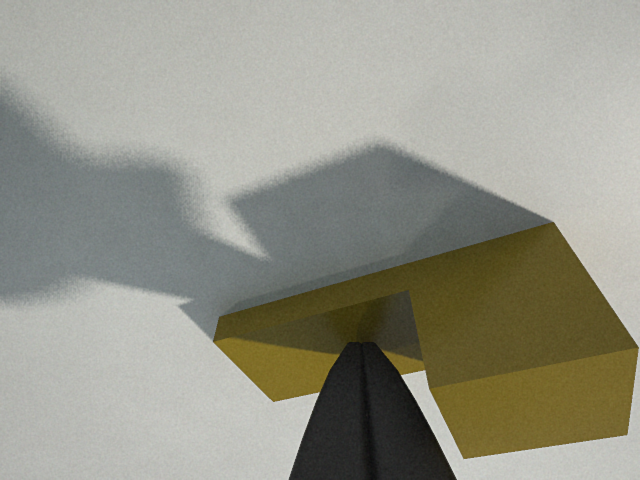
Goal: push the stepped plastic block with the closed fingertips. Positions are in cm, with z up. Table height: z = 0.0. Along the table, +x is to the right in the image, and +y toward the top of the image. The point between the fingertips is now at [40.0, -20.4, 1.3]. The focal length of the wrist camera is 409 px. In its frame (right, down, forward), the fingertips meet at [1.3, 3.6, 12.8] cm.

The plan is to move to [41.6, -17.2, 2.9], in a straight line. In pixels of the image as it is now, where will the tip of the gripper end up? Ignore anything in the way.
[442, 332]

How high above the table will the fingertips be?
2.9 cm

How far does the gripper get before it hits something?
About 0.7 cm

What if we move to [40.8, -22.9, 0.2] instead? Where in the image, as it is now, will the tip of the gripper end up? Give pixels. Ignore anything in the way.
[376, 363]

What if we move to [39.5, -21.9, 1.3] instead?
[343, 378]

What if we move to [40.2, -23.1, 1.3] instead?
[361, 396]

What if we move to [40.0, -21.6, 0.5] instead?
[356, 352]
